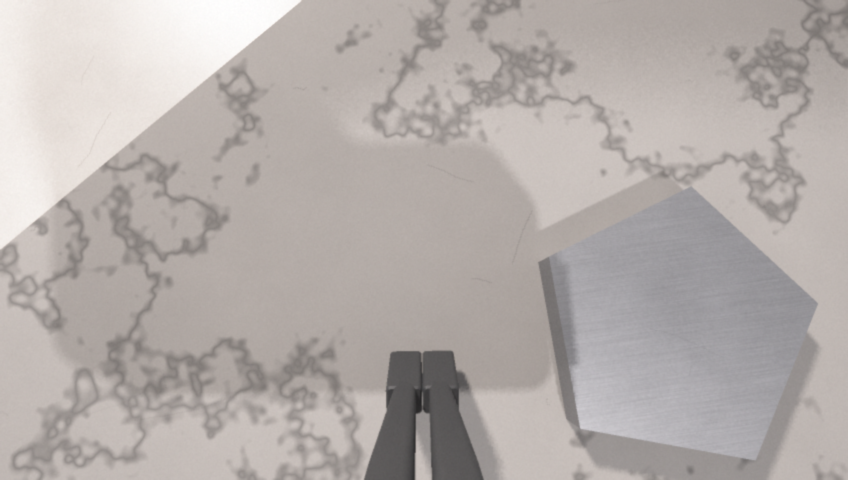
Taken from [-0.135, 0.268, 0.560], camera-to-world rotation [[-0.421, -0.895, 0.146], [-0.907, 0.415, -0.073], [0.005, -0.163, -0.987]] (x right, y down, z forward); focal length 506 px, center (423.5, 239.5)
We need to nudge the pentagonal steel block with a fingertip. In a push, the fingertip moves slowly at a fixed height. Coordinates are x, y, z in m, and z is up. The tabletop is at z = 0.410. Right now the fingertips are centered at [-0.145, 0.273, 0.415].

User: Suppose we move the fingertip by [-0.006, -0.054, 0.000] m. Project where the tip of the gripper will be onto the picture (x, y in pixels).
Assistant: [601, 299]

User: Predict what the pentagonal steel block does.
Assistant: It slides, and turns clockwise by about 10° (seen from above).
